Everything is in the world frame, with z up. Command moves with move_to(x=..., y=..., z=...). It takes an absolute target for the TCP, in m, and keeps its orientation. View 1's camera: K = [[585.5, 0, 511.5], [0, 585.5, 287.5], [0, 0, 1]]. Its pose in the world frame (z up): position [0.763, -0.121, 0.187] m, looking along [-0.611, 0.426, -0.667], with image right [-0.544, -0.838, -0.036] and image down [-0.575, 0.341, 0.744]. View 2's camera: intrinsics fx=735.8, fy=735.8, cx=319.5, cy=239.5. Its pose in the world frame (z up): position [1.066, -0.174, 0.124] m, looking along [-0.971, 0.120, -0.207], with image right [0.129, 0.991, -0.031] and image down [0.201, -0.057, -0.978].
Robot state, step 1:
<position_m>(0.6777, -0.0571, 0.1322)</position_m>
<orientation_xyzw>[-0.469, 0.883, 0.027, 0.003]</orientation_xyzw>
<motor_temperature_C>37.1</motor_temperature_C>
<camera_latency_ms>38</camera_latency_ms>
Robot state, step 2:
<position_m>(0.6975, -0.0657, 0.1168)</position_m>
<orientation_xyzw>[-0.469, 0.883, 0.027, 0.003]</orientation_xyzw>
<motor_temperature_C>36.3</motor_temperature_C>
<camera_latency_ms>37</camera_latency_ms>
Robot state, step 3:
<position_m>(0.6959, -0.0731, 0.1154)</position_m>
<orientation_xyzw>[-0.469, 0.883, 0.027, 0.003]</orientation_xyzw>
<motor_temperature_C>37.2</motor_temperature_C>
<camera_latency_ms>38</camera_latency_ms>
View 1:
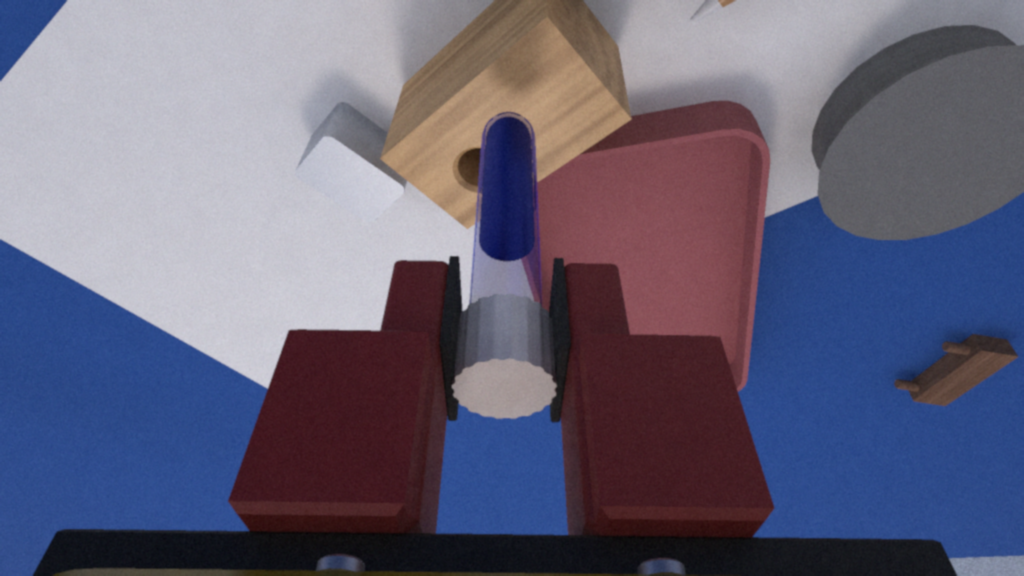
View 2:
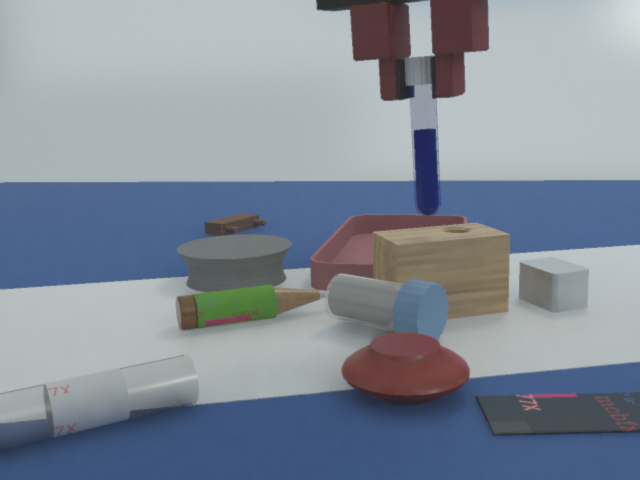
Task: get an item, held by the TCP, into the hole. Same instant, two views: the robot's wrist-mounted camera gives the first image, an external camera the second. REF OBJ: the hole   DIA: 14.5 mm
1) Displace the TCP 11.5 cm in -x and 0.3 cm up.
move_to(x=0.5809, y=-0.0731, z=0.1184)
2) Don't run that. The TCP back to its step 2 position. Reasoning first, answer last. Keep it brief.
Now at (0.6959, -0.0731, 0.1154)
Move by (0.0016, 0.0074, 0.0014)
x: 0.6959 + 0.0016 = 0.6975
y: -0.0731 + 0.0074 = -0.0657
z: 0.1154 + 0.0014 = 0.1168
=> move_to(x=0.6975, y=-0.0657, z=0.1168)
